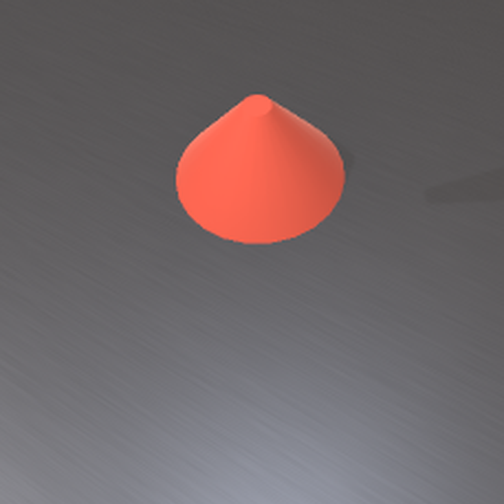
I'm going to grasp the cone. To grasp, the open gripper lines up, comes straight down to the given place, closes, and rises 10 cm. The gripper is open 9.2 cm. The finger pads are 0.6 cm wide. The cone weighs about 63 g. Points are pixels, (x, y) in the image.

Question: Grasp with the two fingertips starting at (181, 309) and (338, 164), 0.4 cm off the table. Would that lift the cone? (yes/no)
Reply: no
